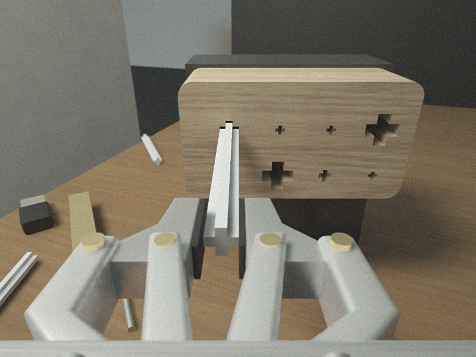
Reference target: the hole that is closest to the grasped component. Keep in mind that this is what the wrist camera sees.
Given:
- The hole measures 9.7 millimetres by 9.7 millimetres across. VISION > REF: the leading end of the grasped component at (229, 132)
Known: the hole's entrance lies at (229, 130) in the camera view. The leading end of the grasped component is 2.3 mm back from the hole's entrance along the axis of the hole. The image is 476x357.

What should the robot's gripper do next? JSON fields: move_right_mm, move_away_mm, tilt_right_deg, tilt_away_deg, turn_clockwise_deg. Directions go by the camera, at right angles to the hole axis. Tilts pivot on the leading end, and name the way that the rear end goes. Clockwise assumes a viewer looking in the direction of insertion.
{"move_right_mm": 0.0, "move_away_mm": -0.1, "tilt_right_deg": 0, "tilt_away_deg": 0, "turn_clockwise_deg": 0}

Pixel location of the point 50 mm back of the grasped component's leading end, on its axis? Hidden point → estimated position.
(225, 178)

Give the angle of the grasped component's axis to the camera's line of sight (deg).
19 deg

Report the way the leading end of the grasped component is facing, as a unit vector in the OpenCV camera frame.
[0.00, -0.45, 0.89]

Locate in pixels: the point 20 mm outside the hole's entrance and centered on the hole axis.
(228, 144)

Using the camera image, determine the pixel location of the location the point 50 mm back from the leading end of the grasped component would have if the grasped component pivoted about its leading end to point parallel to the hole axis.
(225, 177)

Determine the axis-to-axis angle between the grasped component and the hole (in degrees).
0 deg
